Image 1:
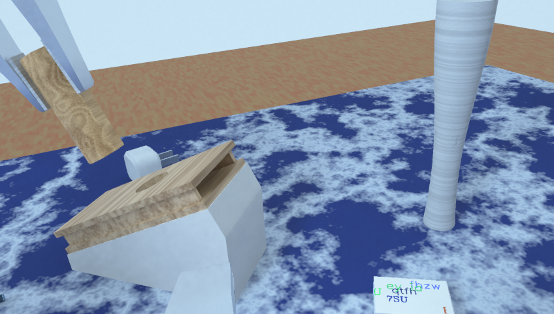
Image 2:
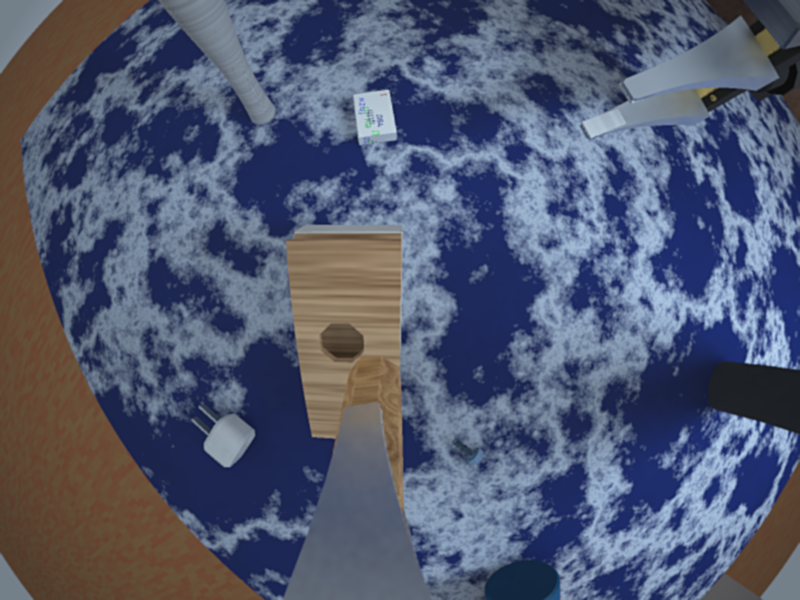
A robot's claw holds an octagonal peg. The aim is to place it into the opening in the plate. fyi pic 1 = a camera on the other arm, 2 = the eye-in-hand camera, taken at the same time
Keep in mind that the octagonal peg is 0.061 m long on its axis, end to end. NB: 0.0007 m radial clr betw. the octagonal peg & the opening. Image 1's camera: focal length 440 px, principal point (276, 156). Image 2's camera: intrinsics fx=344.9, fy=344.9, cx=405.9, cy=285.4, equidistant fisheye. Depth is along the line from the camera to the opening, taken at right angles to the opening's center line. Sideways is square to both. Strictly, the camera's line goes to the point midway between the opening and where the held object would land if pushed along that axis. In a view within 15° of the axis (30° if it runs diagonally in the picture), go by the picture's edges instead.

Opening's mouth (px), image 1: (151, 182)
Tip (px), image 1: (106, 154)
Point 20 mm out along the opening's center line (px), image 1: (133, 153)
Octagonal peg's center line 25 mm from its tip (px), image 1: (80, 114)
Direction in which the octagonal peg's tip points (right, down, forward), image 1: [0.46, 0.85, 0.27]
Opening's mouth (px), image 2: (341, 343)
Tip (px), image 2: (375, 377)
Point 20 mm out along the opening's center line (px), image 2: (335, 366)
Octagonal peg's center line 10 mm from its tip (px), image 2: (373, 392)
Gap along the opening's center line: 28 mm
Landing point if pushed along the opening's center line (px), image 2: (378, 343)
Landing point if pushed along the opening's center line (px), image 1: (135, 196)

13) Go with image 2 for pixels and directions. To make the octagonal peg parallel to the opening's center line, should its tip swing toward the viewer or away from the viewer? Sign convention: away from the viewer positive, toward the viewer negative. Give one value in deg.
0

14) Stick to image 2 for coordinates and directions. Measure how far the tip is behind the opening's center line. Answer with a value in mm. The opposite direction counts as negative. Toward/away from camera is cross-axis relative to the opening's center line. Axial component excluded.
-4
